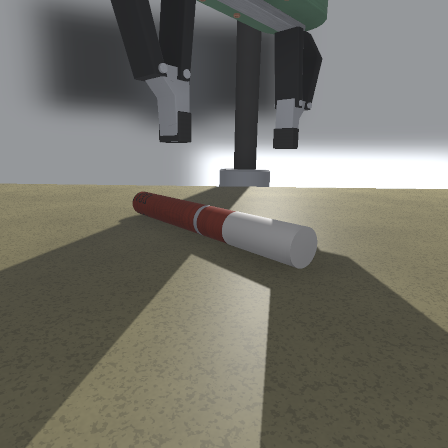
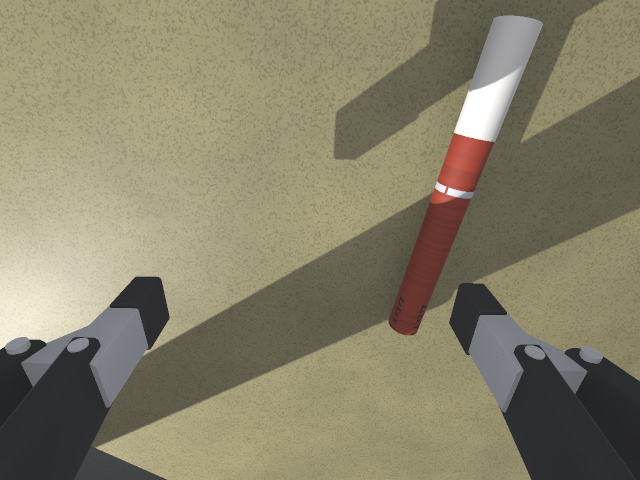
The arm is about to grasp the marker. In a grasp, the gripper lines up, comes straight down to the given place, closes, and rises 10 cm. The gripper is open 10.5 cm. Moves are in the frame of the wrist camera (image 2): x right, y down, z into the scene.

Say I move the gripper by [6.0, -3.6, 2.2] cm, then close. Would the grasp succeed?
No.
